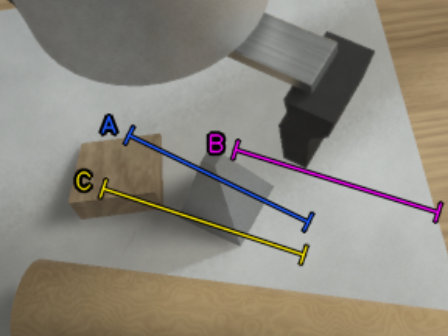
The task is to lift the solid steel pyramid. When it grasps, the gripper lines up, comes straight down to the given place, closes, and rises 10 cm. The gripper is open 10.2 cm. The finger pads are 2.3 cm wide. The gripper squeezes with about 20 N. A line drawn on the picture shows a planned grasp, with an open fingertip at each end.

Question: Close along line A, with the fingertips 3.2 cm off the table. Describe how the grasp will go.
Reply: It's held firmly, and lifts cleanly.
